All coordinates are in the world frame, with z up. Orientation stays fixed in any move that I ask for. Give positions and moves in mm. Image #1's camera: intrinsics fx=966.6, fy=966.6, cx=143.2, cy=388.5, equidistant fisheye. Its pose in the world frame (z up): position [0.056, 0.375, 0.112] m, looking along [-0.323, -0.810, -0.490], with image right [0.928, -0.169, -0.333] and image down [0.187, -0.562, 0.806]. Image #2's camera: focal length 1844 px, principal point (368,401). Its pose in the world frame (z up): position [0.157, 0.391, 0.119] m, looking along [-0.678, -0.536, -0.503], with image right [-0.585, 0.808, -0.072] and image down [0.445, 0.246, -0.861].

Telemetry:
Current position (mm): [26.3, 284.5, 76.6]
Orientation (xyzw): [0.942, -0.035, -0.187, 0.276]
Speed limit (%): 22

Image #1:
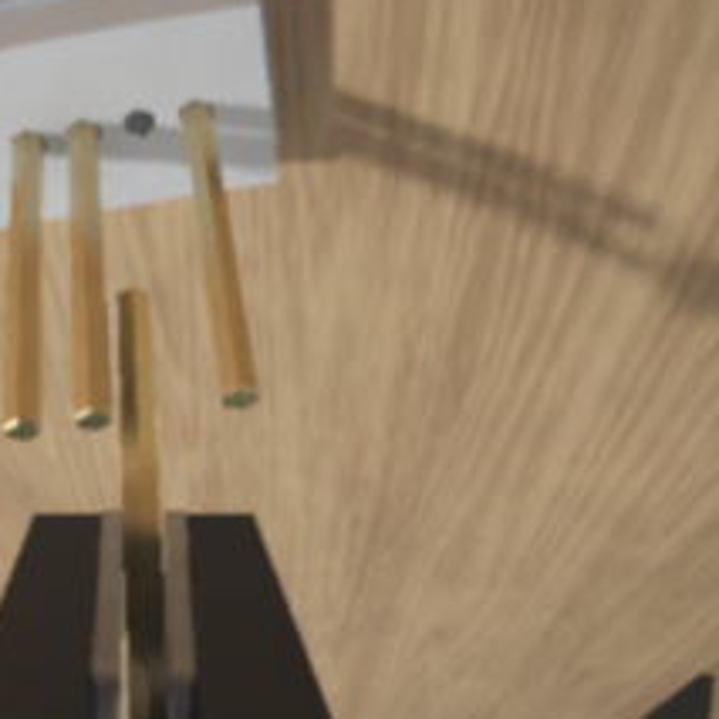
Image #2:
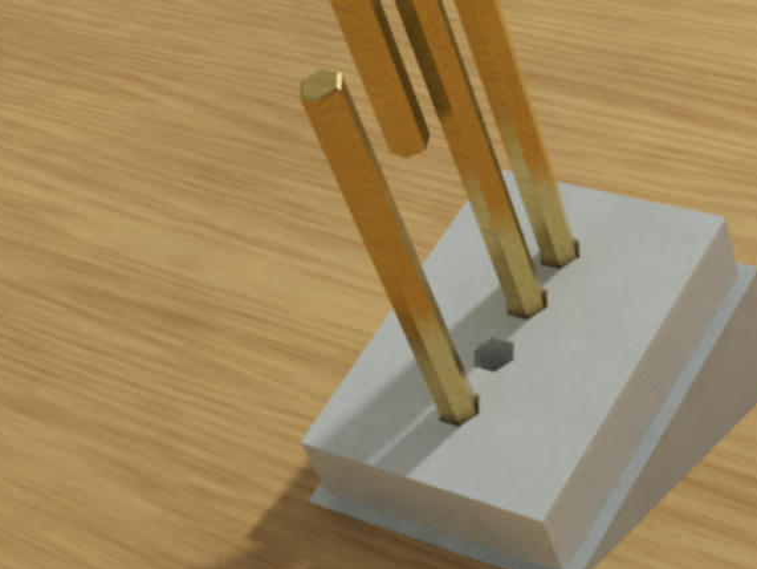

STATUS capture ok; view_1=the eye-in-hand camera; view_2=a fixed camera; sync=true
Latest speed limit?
22%
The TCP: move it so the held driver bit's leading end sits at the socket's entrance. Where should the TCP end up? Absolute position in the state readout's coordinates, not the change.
[17.7, 287.8, 48.7]
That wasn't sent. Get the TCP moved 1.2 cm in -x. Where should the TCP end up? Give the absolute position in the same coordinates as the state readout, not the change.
[14.3, 284.5, 76.6]
